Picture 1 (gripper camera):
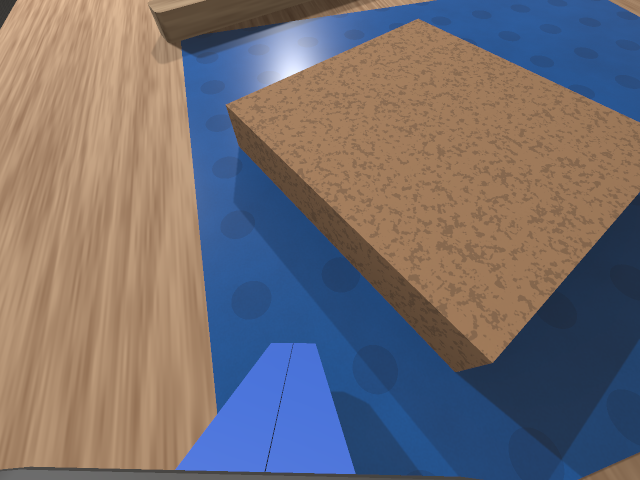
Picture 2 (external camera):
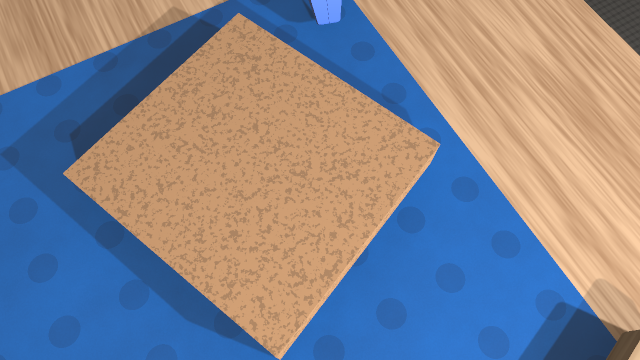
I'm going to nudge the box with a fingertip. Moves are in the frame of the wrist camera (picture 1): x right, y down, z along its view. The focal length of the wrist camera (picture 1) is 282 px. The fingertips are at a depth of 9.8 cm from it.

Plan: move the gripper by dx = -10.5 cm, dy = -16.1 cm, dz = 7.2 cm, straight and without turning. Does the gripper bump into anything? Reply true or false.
false

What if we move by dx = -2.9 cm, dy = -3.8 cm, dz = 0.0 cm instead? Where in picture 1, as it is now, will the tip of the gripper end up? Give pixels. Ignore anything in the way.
[211, 239]

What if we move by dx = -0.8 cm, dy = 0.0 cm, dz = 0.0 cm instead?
[271, 348]
